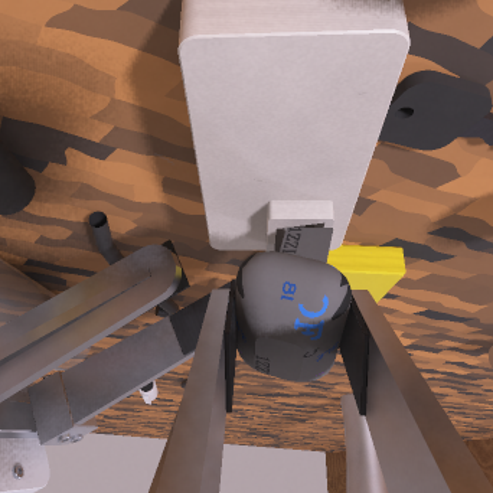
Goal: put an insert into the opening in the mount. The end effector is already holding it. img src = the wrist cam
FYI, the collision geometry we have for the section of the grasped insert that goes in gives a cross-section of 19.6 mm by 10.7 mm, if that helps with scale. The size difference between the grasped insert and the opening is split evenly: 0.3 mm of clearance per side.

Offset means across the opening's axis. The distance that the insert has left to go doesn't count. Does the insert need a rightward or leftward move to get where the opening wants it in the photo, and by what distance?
Leftward, 2 mm
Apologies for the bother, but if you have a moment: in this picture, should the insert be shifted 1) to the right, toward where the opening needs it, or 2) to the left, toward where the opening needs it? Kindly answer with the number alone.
2
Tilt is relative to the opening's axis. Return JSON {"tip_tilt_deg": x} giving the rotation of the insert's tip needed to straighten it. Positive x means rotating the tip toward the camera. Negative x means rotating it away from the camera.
{"tip_tilt_deg": 17}
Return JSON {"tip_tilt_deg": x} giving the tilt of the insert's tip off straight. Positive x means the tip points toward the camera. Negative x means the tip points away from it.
{"tip_tilt_deg": -17}
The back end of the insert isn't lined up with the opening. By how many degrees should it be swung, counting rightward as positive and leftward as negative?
+13°
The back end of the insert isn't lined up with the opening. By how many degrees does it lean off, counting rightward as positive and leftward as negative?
-13°
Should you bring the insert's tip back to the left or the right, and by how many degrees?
The left, 13°
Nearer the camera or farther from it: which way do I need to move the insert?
Farther from it.
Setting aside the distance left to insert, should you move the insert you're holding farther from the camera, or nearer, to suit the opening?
Farther
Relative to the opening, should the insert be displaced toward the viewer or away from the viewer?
Away from the viewer
